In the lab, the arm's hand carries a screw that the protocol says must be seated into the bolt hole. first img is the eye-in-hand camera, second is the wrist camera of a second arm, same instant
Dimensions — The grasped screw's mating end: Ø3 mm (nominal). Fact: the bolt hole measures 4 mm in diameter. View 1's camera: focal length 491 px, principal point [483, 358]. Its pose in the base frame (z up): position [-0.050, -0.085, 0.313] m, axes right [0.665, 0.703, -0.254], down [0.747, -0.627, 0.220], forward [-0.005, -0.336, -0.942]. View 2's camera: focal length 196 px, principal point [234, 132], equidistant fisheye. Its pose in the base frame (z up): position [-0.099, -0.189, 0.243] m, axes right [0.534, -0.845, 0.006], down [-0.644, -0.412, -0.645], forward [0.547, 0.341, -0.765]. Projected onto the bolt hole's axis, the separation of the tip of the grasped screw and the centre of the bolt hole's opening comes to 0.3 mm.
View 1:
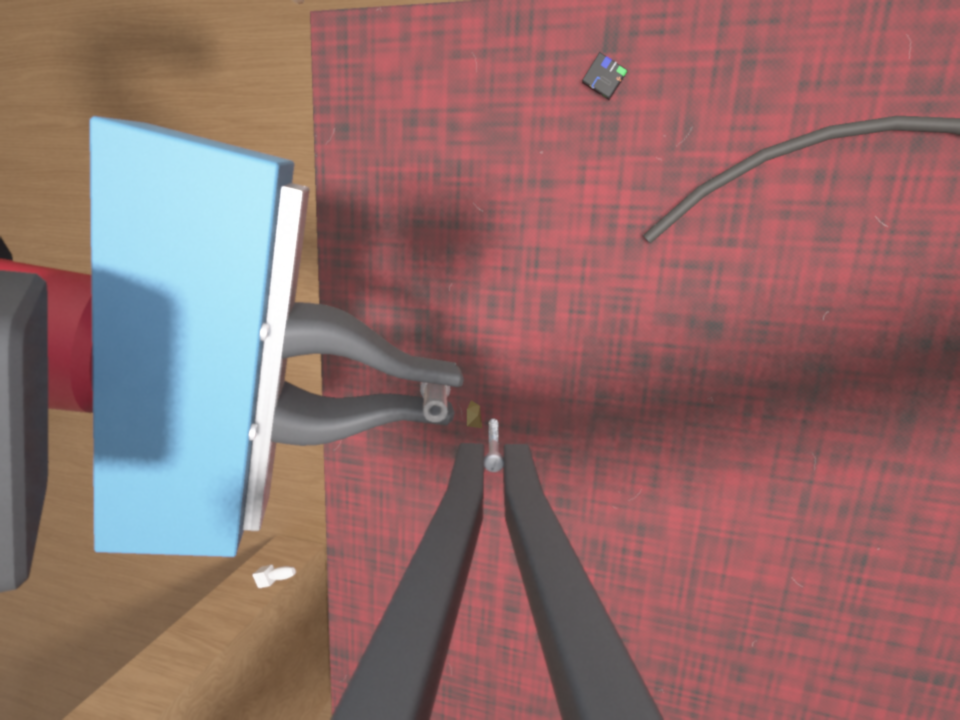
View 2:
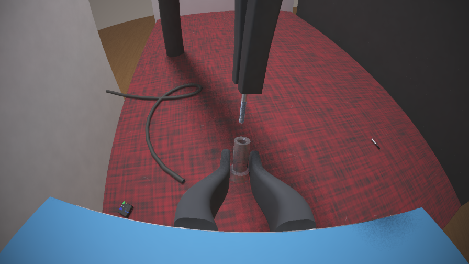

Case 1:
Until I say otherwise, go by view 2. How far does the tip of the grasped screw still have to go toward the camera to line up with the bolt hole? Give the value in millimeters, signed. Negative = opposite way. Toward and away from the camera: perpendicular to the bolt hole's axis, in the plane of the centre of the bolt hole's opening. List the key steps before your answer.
View 2: tip at [241, 122], bolt hole at [242, 140]
View 1: tip at [493, 423], bolt hole at [435, 411]
Let g be the gap along the axis, d the offset away from view 2's camera, and s the offset to the right in view 2
s ≈ -1.3 mm
In view 2 it looks 10.5 mm out along the axis: 0.86 g + 0.51 d = 10.5
In view 1 it looks 19.5 mm across the axis (right is positive): 0.96 d - 0.28 s = 19.5
Solving: g = 0.4 mm, d = 19.9 mm
Answer: 19.9

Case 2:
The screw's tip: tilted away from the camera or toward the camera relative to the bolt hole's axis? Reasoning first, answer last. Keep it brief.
If it were straight, the screw would be seen about 64° from end-on
It's seen about 59° from end-on
Its back end leans 64 - 59 = 5° toward the camera, so its tip points away from the camera
Answer: Away

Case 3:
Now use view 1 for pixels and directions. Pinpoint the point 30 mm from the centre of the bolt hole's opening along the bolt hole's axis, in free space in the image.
[435, 461]

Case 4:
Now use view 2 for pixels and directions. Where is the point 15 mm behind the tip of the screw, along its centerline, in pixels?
[244, 98]

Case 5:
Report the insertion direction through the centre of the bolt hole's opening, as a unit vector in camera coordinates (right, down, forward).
[-0.05, 0.88, 0.48]

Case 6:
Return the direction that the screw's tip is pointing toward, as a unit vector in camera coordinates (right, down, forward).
[-0.08, 0.82, 0.56]

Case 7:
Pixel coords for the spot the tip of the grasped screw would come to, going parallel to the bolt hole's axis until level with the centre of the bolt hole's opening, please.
[241, 122]

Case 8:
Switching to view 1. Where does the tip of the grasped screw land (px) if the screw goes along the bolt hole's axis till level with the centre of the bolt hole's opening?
[493, 422]
